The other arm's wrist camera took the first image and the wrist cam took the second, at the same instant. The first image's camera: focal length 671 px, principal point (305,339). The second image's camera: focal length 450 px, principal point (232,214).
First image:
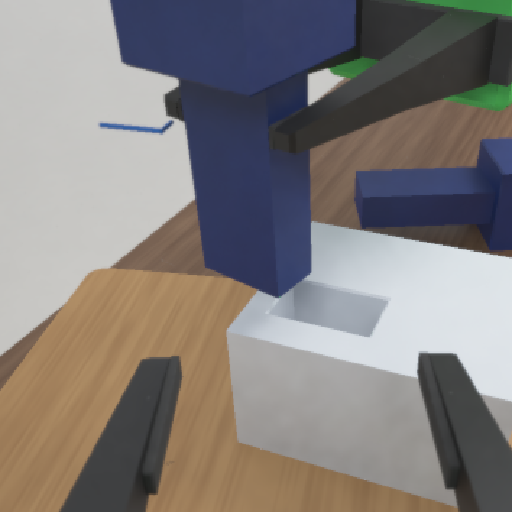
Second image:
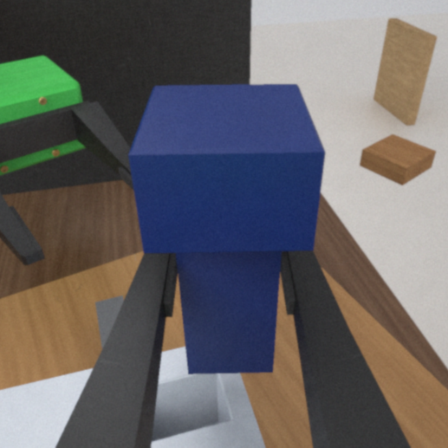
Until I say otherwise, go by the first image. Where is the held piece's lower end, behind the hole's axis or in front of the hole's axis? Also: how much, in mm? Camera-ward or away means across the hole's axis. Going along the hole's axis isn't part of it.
Behind, 3 mm
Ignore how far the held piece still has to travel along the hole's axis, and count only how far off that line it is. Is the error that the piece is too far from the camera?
Yes
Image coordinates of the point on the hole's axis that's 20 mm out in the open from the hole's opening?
(329,260)
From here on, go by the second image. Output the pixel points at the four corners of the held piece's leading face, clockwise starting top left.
(191,336), (268,334), (273,372), (188,374)
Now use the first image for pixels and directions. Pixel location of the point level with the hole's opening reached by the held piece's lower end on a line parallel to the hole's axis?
(260,302)
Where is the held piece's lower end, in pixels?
(258,269)
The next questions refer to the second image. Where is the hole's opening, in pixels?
(177,404)
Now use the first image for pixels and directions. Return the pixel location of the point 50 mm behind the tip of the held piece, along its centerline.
(247,138)
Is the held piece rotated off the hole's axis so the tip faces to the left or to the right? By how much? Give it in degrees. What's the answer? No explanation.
Right, 1°
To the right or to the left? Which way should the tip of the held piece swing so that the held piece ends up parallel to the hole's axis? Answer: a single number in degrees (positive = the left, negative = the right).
1
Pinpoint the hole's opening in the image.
(329,305)
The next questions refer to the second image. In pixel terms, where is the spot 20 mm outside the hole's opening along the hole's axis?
(174,375)
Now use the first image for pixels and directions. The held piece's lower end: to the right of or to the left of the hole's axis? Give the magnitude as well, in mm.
Left, 26 mm
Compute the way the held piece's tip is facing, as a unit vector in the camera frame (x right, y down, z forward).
[0.02, 0.77, 0.64]
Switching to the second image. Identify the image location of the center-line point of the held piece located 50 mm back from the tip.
(228,264)
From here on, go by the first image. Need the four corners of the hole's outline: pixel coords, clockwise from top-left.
(293,278), (388,298), (369,336), (268,312)
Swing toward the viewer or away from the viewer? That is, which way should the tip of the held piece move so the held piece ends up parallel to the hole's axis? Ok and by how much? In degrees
Toward, 1°
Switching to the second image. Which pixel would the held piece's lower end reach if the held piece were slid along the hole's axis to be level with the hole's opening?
(230,374)
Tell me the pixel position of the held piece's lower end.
(230,353)
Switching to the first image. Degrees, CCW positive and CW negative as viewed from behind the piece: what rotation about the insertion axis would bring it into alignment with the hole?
15°
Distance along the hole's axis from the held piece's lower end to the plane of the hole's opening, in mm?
15 mm
